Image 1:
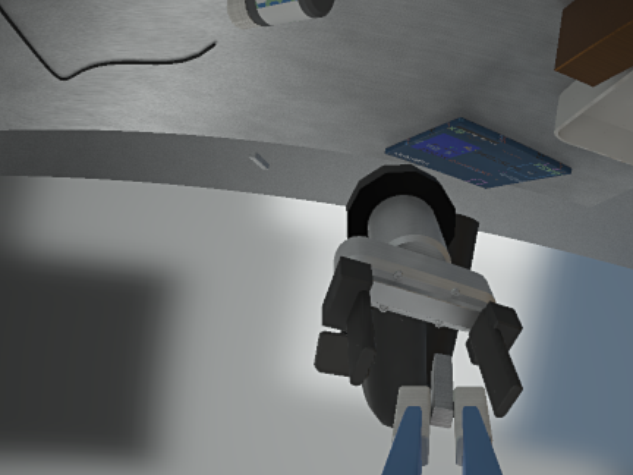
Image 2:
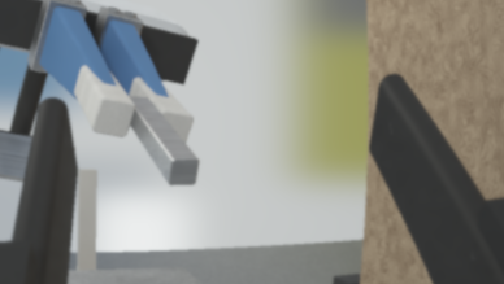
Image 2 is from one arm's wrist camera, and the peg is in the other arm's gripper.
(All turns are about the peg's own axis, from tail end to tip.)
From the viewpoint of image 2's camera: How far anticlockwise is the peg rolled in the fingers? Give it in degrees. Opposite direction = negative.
11
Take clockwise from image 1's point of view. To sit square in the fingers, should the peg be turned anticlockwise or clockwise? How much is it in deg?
11° anticlockwise
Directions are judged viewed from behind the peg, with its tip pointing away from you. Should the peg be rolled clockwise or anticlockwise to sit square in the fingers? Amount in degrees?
11° anticlockwise
